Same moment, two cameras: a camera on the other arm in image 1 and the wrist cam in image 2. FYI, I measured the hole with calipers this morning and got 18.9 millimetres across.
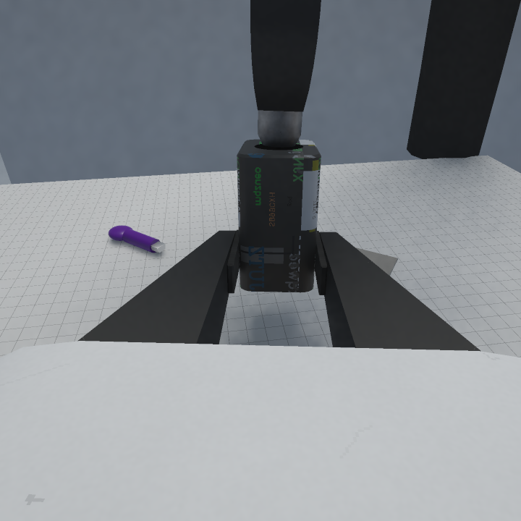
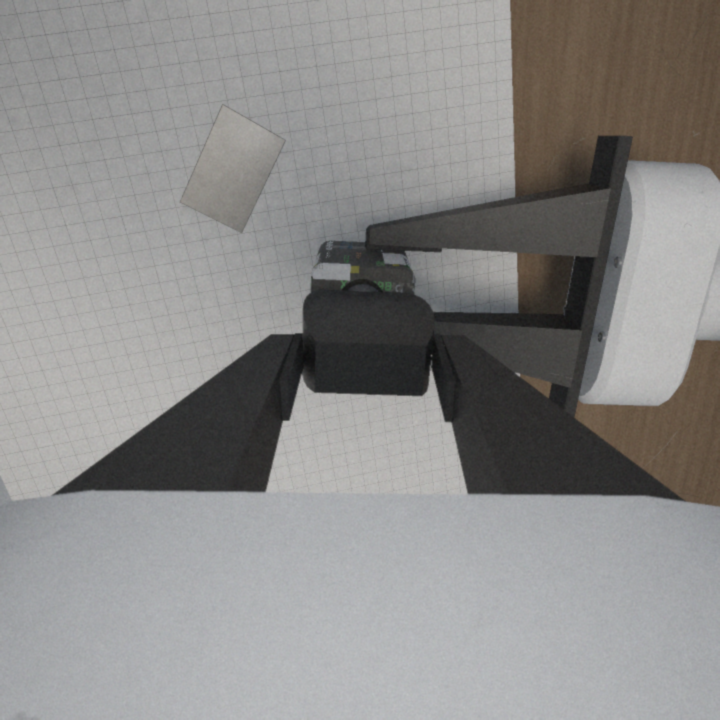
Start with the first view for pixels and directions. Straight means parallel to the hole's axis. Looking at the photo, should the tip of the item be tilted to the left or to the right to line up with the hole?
To the right.
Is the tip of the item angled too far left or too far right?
Too far left
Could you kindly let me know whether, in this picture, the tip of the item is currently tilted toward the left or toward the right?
The tip is tilted toward the left.
